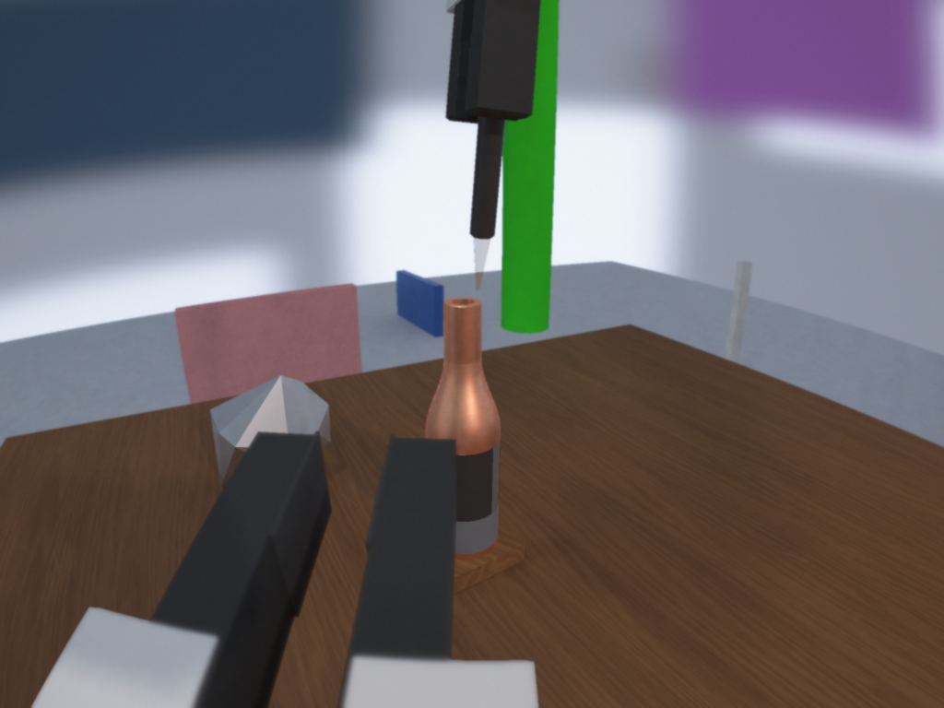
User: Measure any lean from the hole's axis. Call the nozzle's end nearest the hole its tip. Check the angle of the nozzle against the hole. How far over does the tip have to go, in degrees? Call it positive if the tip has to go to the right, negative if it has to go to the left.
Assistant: +4°
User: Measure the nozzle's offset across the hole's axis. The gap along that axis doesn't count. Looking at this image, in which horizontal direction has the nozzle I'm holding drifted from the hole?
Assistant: To the right.
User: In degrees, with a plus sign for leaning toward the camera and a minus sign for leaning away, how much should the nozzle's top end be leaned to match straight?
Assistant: -9°
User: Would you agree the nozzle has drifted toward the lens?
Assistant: No
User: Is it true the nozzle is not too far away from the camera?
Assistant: No
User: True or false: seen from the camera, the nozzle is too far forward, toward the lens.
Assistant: False
